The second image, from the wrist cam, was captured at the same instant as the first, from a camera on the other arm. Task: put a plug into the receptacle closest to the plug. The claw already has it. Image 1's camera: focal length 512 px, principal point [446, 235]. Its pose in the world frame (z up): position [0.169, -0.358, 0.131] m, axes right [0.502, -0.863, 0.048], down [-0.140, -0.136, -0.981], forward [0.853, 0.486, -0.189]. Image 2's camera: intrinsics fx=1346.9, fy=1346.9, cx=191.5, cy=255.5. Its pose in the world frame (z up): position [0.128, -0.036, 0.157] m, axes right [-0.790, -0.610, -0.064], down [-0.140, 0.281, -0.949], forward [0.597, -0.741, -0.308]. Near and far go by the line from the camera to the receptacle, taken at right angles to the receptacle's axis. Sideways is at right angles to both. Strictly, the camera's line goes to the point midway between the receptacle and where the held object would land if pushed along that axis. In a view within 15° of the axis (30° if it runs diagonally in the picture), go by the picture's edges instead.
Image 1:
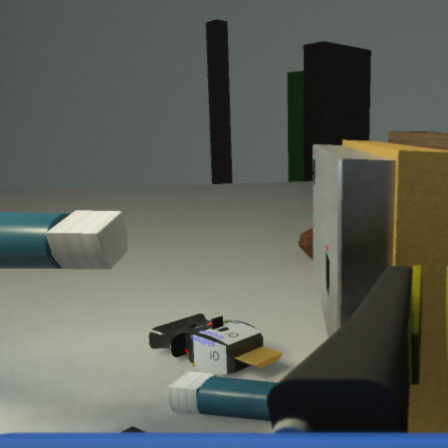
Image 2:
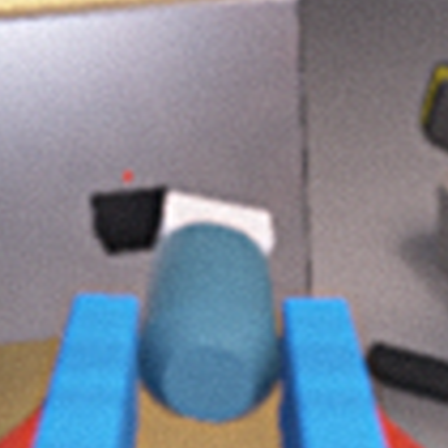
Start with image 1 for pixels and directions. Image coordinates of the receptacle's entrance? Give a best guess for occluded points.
[327, 274]

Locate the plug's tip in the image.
[115, 241]

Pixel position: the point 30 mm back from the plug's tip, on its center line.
[8, 240]

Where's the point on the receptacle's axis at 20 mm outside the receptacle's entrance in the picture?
[268, 275]

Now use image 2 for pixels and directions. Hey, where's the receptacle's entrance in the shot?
[131, 221]

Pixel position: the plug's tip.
[209, 242]

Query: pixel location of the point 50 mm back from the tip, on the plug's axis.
[209, 370]

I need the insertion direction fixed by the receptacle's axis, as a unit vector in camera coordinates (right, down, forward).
[-0.17, -0.29, 0.94]

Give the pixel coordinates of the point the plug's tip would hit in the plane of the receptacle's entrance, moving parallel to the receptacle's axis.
[152, 152]

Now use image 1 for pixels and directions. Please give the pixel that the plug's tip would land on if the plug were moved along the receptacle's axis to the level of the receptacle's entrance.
[329, 238]

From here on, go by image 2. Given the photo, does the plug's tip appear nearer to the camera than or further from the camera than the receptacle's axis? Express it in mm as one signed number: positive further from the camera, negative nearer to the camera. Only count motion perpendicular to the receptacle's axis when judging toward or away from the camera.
-10.8

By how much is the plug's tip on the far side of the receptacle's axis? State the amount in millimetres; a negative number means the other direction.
-10.8

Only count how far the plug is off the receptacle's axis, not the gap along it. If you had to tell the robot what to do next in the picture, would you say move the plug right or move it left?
I'd say move it left.

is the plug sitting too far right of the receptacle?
yes

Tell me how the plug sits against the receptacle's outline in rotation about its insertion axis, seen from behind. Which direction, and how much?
Clockwise, 15 degrees

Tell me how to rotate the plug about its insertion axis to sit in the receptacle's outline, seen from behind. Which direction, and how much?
Counterclockwise, 15 degrees

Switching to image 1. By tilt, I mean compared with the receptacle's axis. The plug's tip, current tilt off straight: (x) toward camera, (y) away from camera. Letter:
x

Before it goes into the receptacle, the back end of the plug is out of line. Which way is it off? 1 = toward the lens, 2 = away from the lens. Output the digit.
2
